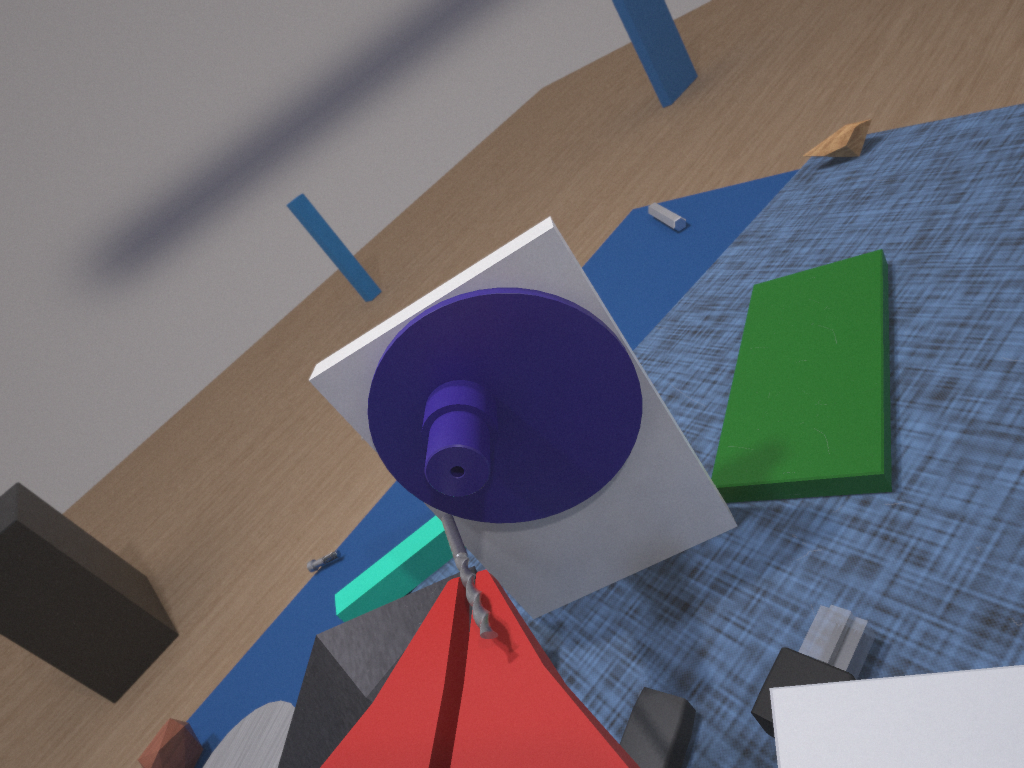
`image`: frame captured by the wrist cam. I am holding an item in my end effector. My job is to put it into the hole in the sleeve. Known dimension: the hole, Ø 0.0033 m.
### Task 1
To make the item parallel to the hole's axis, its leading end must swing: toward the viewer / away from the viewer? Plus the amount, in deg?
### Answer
23 deg toward

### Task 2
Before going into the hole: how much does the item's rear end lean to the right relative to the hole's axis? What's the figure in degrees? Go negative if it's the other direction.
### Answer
9

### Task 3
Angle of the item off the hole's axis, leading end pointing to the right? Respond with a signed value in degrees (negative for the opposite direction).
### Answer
-9

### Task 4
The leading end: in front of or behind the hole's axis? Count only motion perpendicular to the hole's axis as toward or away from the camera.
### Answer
behind

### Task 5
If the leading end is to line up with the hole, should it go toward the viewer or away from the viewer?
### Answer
toward

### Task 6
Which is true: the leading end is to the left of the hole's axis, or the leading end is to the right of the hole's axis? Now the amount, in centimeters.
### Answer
0.2 cm left

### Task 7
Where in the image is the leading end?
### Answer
(447, 519)

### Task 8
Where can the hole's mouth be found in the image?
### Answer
(457, 472)

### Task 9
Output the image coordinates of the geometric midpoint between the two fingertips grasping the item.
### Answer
(472, 578)

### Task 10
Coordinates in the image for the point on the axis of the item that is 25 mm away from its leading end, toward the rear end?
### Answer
(461, 559)

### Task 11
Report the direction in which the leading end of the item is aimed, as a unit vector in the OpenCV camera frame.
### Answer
[-0.22, -0.13, 0.97]

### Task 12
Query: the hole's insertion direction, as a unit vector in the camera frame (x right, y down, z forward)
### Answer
[-0.03, -0.51, 0.86]

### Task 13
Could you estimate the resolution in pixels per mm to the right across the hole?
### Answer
4.2

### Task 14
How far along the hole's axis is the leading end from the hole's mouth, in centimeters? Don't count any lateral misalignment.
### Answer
0.2 cm

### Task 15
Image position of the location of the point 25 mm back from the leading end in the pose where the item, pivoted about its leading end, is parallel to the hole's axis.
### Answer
(441, 599)

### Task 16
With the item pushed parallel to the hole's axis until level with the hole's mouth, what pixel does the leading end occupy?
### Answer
(447, 513)
